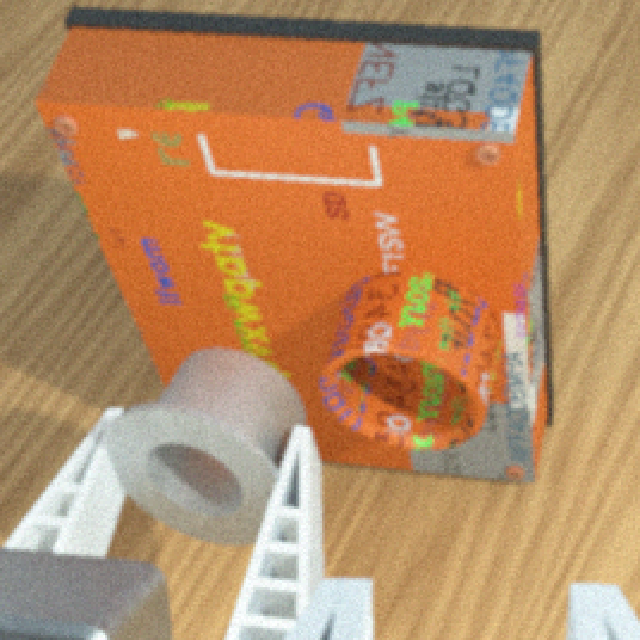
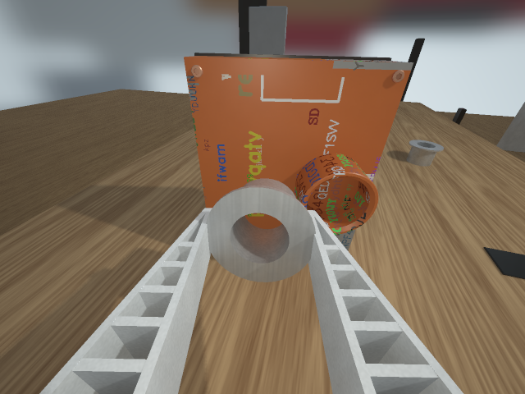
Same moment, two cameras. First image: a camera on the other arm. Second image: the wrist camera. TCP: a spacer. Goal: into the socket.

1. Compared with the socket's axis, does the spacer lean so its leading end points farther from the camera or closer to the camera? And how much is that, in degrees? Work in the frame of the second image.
11 deg farther

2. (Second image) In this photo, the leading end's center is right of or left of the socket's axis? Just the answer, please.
Left

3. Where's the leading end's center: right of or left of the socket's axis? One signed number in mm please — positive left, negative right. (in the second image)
36.7

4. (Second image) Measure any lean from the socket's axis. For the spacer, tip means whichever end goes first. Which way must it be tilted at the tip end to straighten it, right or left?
left

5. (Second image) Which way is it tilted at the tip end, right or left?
right

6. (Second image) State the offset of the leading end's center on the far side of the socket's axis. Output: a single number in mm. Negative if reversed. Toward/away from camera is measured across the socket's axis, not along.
-12.9

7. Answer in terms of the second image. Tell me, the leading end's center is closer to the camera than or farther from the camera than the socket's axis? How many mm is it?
12.9 mm closer
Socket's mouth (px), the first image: (402, 403)
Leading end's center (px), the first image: (242, 400)
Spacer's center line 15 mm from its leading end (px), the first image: (216, 443)
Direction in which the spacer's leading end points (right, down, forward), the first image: [0.28, -0.73, 0.62]
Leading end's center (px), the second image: (265, 209)
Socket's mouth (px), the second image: (338, 207)
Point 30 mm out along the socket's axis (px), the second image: (358, 249)
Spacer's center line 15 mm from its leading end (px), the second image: (262, 223)
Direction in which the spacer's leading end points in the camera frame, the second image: [0.11, -0.41, 0.91]
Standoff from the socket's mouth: 4.4 mm
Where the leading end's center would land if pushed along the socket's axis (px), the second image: (265, 204)
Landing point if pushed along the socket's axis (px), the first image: (246, 386)

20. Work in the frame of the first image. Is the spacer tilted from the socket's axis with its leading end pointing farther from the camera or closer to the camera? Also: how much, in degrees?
7 deg farther

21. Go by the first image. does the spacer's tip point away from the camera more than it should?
yes
